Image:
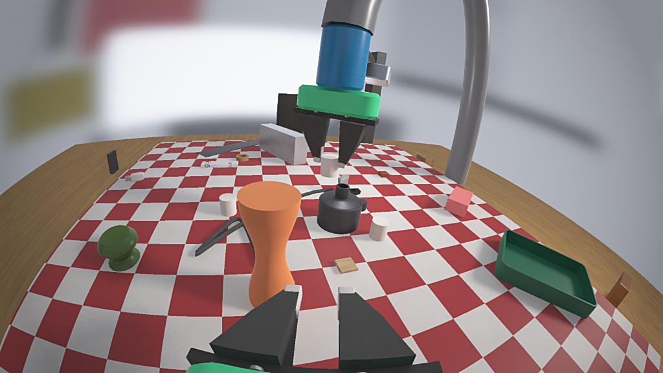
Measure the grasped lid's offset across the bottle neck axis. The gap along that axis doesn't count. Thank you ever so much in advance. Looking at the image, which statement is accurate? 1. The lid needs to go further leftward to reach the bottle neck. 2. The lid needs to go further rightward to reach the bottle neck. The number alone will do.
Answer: 2
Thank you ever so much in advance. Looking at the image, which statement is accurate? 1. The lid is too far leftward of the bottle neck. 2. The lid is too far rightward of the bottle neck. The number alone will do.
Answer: 1
